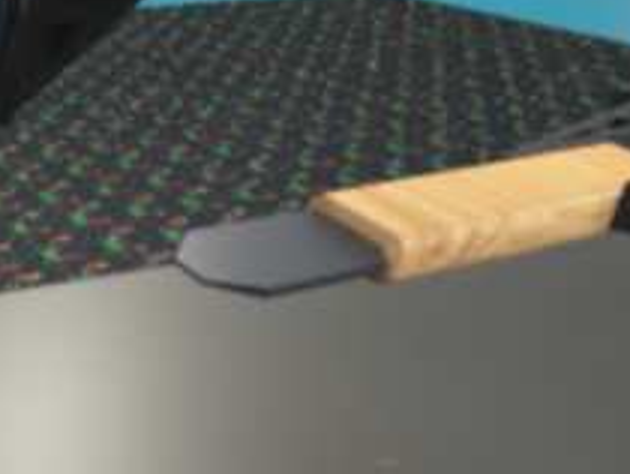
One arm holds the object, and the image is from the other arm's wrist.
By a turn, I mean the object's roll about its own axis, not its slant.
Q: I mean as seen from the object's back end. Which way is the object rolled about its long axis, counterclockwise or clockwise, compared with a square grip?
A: Counterclockwise
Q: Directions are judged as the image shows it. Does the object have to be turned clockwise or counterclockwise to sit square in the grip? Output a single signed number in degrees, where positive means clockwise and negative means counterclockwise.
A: -11
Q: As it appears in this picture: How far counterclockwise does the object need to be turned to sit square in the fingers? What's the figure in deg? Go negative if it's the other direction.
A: 11
